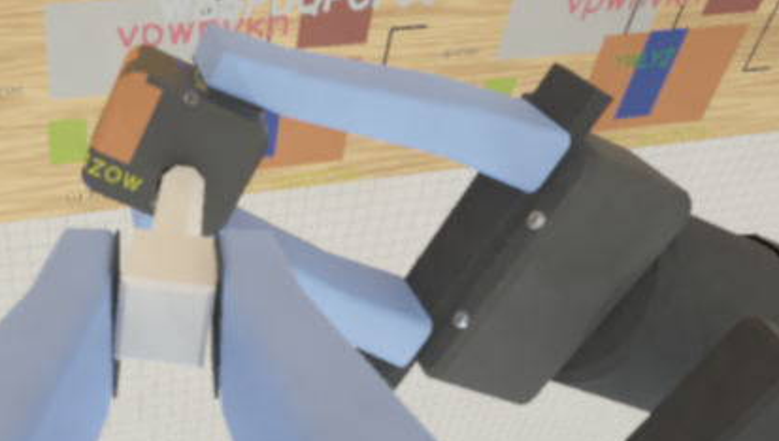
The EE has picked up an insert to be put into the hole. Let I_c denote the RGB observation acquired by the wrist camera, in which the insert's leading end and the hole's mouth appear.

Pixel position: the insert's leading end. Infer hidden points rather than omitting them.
(182, 185)
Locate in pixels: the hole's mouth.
(180, 186)
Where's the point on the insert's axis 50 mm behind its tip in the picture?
(170, 270)
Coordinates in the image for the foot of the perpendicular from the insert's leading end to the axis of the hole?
(180, 191)
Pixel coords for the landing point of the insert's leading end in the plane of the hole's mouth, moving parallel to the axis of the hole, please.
(183, 180)
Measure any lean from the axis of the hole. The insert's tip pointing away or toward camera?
away
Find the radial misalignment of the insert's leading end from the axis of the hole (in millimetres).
1.5 mm
